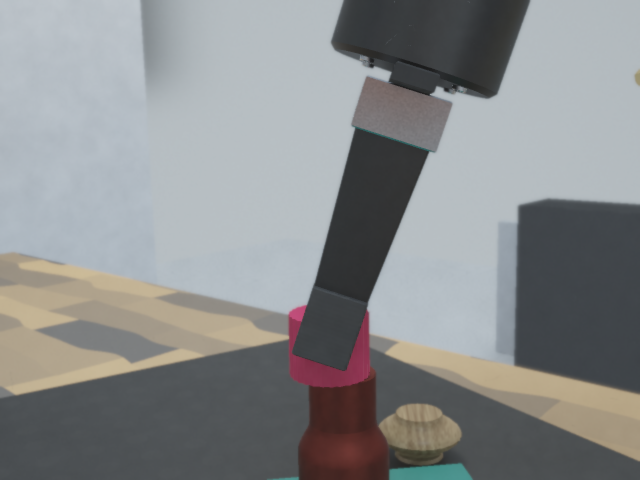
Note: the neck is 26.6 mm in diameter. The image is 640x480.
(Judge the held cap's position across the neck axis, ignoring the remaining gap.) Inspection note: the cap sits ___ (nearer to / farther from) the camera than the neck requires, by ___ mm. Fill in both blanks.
Nearer to, 1.8 mm

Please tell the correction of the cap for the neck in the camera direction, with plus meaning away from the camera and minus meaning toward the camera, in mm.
+1.8 mm

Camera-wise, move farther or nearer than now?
Farther

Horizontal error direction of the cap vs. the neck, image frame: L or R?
L
